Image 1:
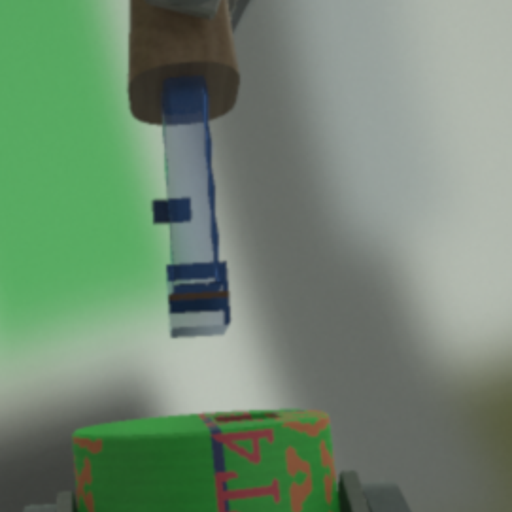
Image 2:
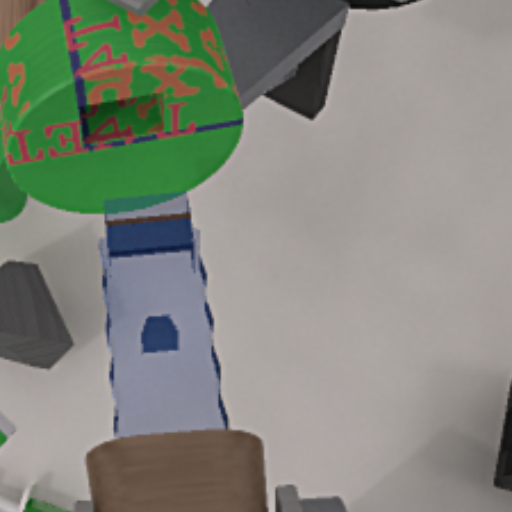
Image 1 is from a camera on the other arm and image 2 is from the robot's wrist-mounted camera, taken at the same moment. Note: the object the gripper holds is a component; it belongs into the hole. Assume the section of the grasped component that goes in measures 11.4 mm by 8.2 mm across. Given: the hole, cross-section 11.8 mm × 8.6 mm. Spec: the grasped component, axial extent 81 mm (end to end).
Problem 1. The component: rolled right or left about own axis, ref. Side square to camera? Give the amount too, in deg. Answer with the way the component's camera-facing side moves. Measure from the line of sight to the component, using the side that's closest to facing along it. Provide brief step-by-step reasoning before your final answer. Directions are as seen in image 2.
Across its tip, its midline runs from (107, 215) to (184, 207)
Square to the camera, that would run from (107, 216) to (184, 207)
So it's rolled about 2° right
So: Right, 2°
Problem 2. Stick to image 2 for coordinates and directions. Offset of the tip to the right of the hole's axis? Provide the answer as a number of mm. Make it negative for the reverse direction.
+0.4
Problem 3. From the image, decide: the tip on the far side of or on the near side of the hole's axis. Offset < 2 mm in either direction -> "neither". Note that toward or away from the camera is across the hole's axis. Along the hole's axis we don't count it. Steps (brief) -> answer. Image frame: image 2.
Image 2: tip at (145, 211), hole at (122, 119)
Image 1: tip at (198, 331), hole at (246, 417)
Let g be the gap along the axis, d the offset away from image 2's camera, and s the offset to the right in image 2
s ≈ 0.4 mm
In image 2 it looks 13.2 mm out along the axis: 0.78 g + 0.62 d = 13.2
In image 1 it looks -5.3 mm across the axis (right is positive): -0.98 d + 0.19 s = -5.3
Solving: g = 12.6 mm, d = 5.5 mm
So: Far side
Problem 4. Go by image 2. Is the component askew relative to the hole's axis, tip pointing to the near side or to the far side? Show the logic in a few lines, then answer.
If it were straight, the component would be seen about 58° from end-on
It's seen about 55° from end-on
Its tail end leans 58 - 55 = 3° to the near side, so its tip points to the far side
So: Far side
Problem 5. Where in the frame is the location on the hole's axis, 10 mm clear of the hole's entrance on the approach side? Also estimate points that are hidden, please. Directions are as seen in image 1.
(238, 346)
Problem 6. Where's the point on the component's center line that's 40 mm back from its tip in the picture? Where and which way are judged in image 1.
(181, 70)
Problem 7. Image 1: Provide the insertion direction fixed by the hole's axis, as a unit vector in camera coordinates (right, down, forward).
[0.08, 0.99, -0.10]
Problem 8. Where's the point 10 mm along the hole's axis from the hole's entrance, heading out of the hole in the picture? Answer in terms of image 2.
(134, 176)
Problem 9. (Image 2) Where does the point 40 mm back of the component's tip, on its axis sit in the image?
(177, 492)
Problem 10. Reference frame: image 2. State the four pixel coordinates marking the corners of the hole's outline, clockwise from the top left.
(78, 106), (163, 91), (164, 130), (84, 144)
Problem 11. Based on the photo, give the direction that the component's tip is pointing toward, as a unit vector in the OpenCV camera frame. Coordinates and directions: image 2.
[-0.04, -0.85, 0.52]
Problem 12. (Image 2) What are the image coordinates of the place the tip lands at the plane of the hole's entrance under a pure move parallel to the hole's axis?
(130, 141)
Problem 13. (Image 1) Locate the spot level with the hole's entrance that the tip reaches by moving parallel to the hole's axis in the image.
(207, 420)
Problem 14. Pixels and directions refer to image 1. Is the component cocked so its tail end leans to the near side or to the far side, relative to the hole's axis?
Far side
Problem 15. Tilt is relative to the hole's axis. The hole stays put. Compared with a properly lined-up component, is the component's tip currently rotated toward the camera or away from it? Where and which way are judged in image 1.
The tip is rotated 5° toward the camera.
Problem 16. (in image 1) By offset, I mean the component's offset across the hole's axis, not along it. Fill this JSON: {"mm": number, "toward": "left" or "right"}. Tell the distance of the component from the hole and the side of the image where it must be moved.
{"mm": 5.3, "toward": "right"}
